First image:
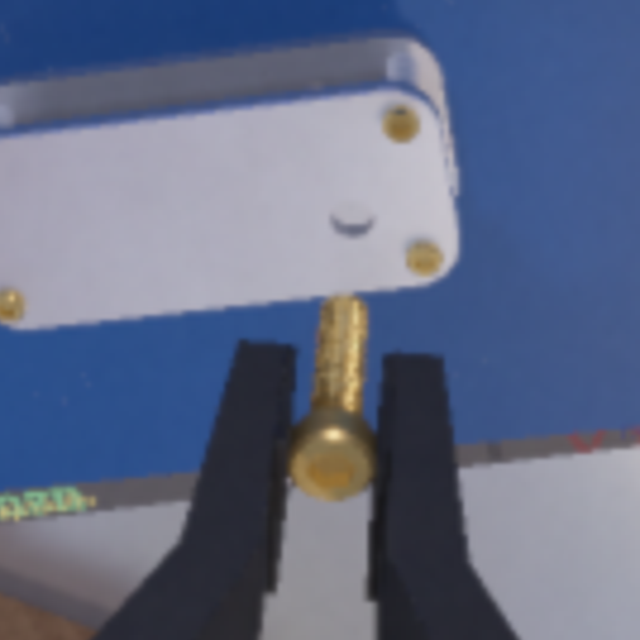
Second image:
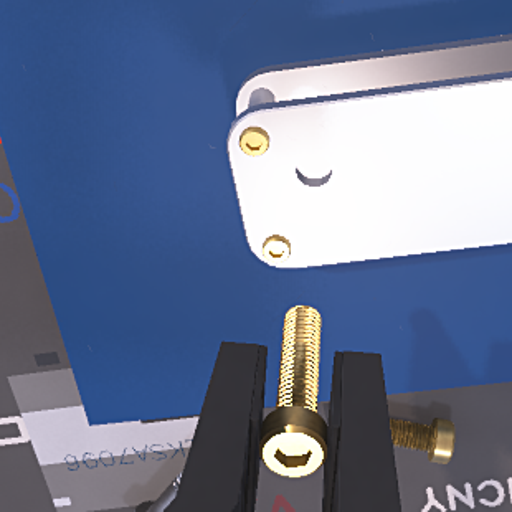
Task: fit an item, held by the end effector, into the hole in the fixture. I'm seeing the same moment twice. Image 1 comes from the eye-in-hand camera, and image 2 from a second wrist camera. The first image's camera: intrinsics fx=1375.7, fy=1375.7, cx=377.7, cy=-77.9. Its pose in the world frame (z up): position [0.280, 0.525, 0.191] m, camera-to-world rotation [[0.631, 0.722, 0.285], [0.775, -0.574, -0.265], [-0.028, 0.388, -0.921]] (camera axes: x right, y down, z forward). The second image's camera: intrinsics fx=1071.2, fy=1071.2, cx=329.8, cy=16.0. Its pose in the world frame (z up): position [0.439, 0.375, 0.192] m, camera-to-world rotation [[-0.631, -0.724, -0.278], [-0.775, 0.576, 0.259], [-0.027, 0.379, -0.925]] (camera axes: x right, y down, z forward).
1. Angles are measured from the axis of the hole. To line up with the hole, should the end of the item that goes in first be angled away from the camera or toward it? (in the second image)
away
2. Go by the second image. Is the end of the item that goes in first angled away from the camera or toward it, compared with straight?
toward
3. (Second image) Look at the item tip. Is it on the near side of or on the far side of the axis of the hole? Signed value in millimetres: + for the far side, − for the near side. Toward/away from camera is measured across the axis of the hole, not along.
8.3
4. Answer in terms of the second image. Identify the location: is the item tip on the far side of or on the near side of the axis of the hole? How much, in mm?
far side, 8.3 mm
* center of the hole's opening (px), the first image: [352, 218]
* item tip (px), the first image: [344, 311]
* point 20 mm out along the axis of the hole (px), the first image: [345, 307]
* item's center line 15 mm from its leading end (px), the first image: [337, 393]
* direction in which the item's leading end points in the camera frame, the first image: [0.03, -0.35, 0.94]
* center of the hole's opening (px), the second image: [314, 171]
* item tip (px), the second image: [302, 318]
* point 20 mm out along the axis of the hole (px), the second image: [308, 233]
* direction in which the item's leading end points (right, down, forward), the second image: [0.03, -0.42, 0.91]
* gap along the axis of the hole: 31.3 mm
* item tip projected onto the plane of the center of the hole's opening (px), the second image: [311, 210]
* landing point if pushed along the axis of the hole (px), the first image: [355, 170]
